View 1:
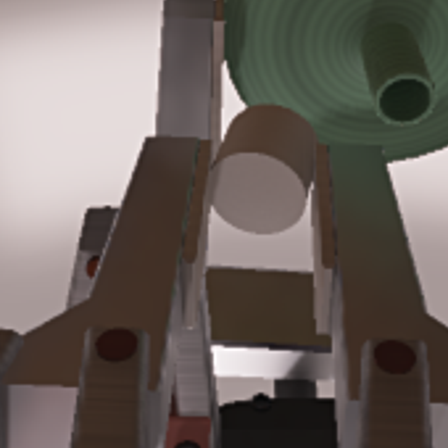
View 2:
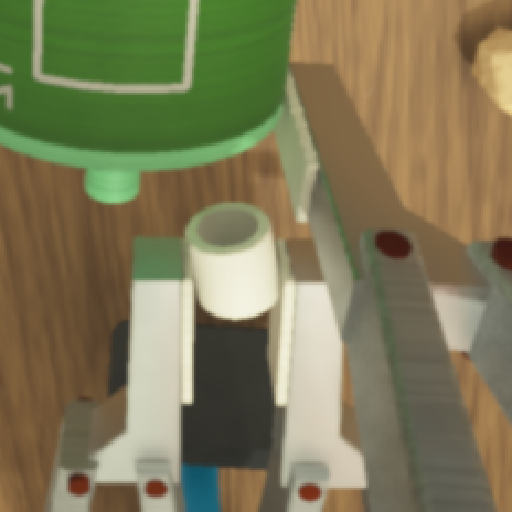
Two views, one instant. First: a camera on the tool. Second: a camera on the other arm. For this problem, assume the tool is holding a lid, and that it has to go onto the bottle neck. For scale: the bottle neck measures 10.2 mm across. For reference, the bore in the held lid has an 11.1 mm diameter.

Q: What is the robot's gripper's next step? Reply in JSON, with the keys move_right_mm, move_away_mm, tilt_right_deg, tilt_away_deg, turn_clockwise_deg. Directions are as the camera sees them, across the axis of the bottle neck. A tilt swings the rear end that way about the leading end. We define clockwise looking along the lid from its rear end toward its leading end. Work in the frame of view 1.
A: {"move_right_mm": 22.3, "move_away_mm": -1.7, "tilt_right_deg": 14, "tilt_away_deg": 3, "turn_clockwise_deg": 0}
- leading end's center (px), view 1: (272, 142)
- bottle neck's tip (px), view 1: (405, 100)
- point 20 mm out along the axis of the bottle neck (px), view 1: (430, 178)
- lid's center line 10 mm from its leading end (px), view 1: (260, 180)
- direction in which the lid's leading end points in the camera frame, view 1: [0.20, -0.49, 0.85]
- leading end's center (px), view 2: (227, 226)
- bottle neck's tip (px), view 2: (112, 188)
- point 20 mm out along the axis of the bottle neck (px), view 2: (107, 276)
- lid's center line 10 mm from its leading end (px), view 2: (235, 273)
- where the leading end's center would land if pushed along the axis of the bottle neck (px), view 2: (228, 217)
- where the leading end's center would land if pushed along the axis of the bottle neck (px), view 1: (271, 135)
